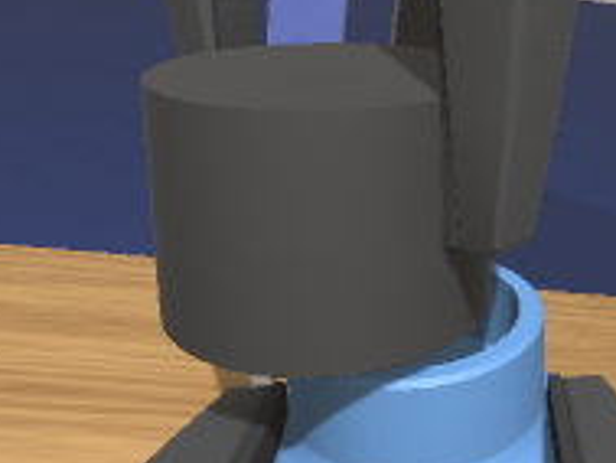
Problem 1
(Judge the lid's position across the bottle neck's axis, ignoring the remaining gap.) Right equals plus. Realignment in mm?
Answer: 11 mm
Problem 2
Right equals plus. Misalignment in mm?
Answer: -11 mm
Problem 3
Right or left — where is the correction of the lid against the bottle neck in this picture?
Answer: Right
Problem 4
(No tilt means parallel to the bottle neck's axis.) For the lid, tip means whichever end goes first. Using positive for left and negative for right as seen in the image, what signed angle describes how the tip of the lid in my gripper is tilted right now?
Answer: 3°
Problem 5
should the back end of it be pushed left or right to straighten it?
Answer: left
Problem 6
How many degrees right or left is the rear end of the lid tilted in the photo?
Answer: 3° right.
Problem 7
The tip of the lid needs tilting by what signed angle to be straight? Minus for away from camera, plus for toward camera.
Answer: -3°
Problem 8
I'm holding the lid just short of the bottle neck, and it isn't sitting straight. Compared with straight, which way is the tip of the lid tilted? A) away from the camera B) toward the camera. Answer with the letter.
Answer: B
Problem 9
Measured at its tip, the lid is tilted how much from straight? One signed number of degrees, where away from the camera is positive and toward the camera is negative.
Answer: -3°
